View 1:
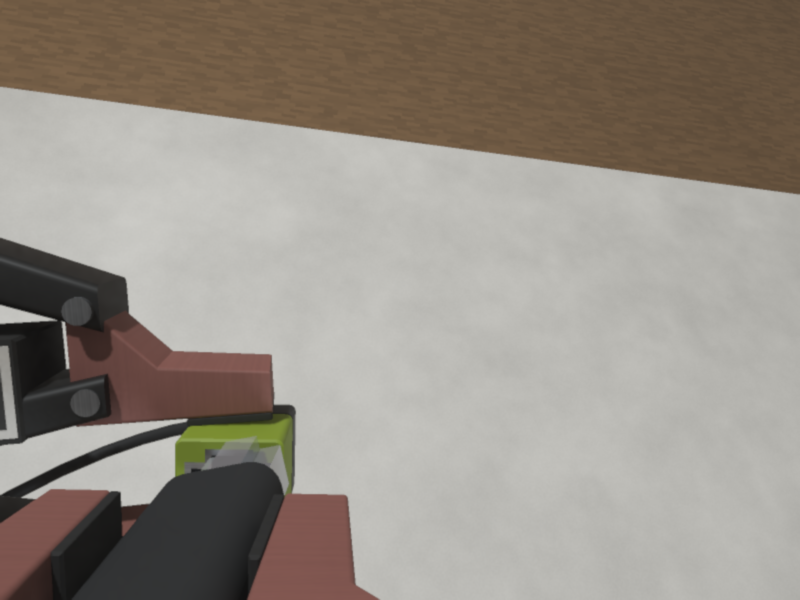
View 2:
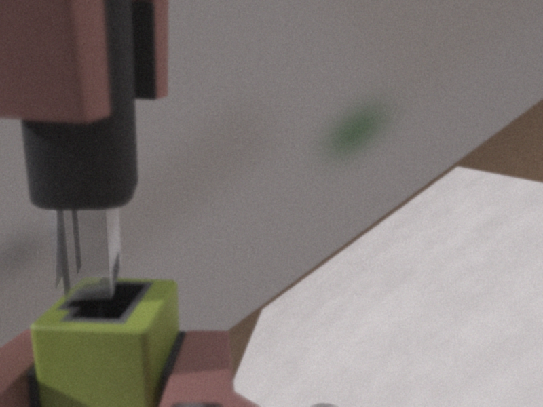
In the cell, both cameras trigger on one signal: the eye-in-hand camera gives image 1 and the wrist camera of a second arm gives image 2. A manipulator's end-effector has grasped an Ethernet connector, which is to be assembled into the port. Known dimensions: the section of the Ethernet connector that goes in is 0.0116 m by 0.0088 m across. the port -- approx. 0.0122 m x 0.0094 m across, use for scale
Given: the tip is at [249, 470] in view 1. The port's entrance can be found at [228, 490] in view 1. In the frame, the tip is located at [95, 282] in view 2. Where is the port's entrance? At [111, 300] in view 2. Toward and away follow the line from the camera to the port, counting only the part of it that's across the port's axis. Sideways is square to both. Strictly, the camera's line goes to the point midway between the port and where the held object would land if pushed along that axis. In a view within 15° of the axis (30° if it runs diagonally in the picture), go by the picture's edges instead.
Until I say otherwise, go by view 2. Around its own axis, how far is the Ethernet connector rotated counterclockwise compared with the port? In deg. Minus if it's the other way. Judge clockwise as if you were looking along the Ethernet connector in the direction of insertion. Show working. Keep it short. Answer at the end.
Across its tip, its midline runs from [66, 283] to [123, 281]
Matched to the port, that would run from [68, 280] to [122, 284]
So it's rolled about 13° counterclockwise
Answer: 13
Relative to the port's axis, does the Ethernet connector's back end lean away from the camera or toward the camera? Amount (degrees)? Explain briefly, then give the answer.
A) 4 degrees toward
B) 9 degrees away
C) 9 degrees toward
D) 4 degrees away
Tip at [95, 282]
20 mm back along its center line: [86, 160]
If it were straight, that would be at [84, 159]
The difference has a component of 1.4 px toward the camera
At about 0.99 px/mm, that's 1.4 / 0.99 = 1.4 mm
Its back end leans asin(1.4 / 20) = 4° that way, so its tip points away from the camera
Answer: A
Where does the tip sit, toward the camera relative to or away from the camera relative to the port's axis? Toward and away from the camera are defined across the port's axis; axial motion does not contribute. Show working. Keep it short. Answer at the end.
View 2: tip at [95, 282], port at [111, 300]
View 1: tip at [249, 470], port at [228, 490]
Let g be the gap along the axis, d the offset away from view 2's camera, and s the offset to the right in view 2
s ≈ -2.1 mm
In view 2 it looks 3.1 mm out along the axis: 0.91 g + 0.42 d + 0.01 s = 3.1
In view 1 it looks -4.0 mm out along the axis: 0.39 g - 0.69 d + 0.61 s = -4.0
Solving: g = 1.3 mm, d = 4.7 mm
Answer: away
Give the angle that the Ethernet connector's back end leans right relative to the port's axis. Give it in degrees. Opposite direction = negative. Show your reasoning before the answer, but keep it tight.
Tip at [95, 282]
20 mm back along its center line: [86, 160]
If it were straight, that would be at [84, 159]
The difference has a component of 2.4 px right
At about 7.17 px/mm, that's 2.4 / 7.17 = 0.3 mm
Its back end leans asin(0.3 / 20) = 1° that way, so its tip points left
Answer: 1
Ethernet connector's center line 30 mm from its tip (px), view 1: [195, 569]
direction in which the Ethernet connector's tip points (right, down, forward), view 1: [0.01, -0.15, 0.99]
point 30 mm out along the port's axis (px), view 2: [94, 100]
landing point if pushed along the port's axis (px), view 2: [96, 289]
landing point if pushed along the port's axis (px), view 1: [250, 467]
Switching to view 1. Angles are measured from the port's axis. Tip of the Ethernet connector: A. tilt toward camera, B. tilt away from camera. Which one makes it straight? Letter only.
B
